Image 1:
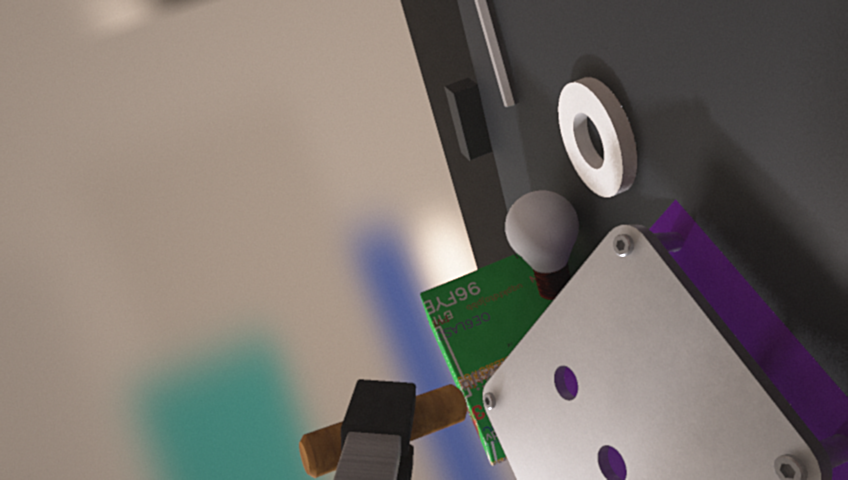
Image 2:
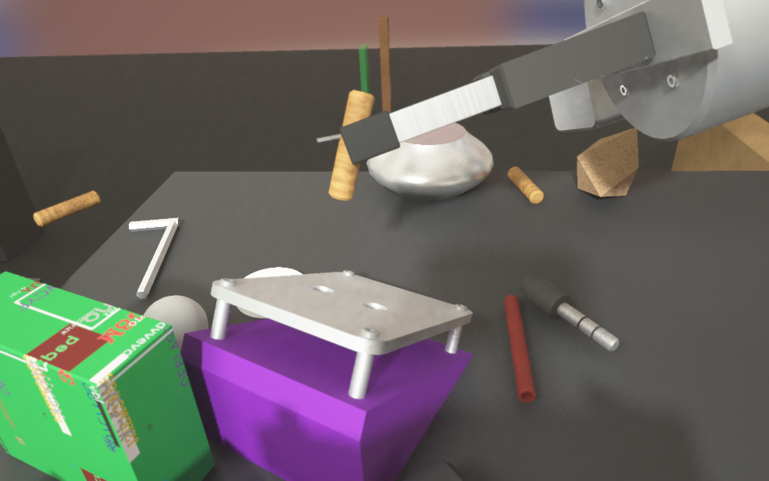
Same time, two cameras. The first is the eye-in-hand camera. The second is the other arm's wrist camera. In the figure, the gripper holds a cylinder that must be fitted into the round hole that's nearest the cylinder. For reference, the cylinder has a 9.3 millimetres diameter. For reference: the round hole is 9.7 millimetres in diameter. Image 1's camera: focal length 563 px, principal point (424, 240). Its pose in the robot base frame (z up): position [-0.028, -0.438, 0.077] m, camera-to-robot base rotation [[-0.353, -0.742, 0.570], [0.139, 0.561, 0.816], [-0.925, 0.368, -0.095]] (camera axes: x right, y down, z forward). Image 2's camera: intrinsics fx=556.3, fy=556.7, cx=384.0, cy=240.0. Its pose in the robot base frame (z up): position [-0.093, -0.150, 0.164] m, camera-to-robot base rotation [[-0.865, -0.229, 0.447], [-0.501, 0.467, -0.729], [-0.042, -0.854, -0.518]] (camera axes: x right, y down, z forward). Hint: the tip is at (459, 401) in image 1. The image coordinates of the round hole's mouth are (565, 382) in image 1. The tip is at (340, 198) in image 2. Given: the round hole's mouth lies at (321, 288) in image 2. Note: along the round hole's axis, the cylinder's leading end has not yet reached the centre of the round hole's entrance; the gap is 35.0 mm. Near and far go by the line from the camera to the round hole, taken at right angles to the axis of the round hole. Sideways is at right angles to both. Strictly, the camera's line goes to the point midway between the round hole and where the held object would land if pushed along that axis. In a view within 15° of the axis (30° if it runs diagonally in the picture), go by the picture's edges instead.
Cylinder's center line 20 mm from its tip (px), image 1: (386, 428)
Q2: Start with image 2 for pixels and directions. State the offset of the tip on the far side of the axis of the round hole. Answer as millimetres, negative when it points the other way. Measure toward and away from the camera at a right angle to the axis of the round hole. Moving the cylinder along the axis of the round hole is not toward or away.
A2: 2
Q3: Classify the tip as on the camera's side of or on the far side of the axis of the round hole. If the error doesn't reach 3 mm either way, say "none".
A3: none
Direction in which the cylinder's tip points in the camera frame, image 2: [-0.23, 0.95, 0.23]
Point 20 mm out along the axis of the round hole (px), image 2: (331, 237)
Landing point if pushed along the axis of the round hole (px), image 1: (566, 378)
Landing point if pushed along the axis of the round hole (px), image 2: (321, 288)
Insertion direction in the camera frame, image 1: [0.87, -0.04, 0.48]
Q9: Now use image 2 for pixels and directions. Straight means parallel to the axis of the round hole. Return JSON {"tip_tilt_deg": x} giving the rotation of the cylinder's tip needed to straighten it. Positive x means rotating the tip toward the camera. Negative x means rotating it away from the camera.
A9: {"tip_tilt_deg": 8.0}
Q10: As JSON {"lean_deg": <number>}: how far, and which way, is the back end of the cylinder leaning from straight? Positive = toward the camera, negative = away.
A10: {"lean_deg": 8.0}
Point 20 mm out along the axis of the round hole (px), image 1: (507, 395)
